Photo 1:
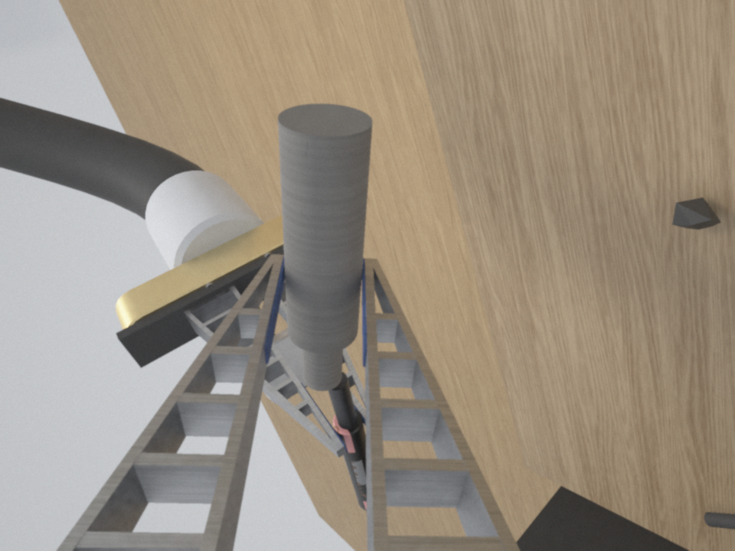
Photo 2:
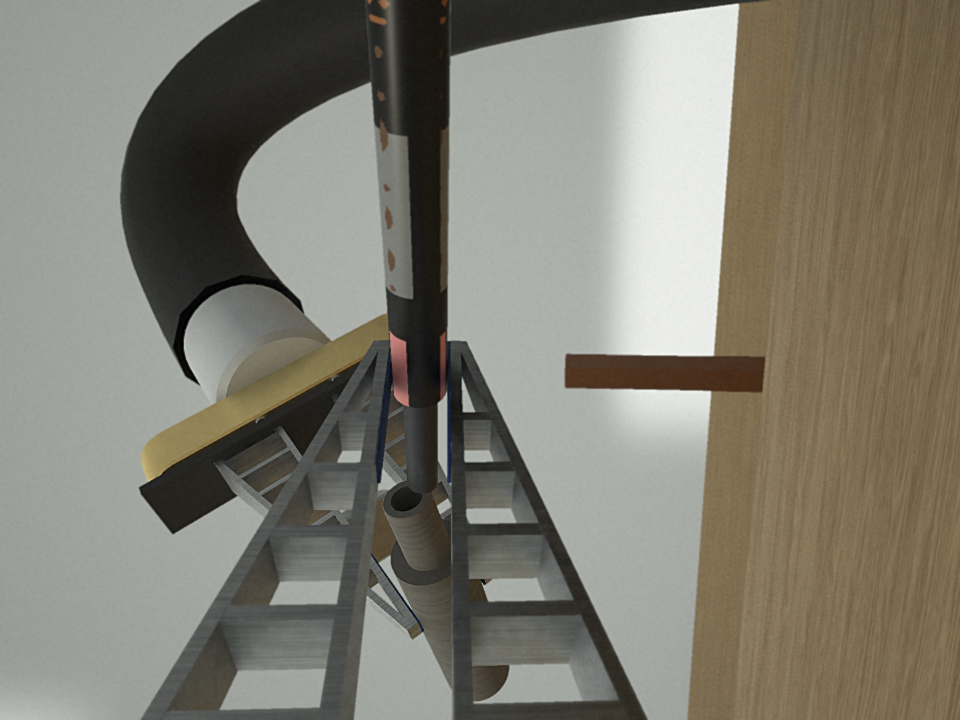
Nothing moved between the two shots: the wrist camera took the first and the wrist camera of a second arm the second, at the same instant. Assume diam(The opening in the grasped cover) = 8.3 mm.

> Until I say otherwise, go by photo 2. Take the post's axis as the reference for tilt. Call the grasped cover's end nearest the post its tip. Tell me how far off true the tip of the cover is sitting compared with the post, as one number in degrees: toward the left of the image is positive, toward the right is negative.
14°

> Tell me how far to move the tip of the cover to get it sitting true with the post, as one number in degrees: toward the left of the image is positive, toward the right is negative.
-14°

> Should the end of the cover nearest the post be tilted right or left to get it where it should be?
right

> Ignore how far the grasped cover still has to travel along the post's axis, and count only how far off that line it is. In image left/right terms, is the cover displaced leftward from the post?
Yes

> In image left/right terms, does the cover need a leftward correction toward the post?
No

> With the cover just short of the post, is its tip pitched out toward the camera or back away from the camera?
Back away from the camera

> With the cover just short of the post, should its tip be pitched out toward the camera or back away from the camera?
Out toward the camera

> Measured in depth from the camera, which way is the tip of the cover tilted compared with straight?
Away from the camera
